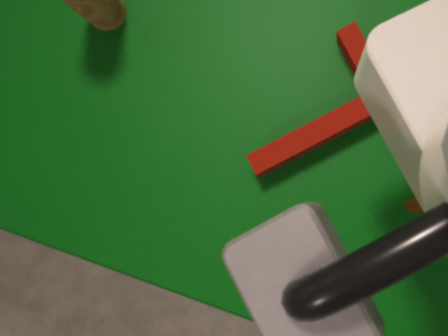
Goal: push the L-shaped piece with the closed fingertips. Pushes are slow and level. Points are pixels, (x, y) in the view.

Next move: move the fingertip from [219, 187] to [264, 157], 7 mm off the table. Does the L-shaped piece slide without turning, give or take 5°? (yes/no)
yes
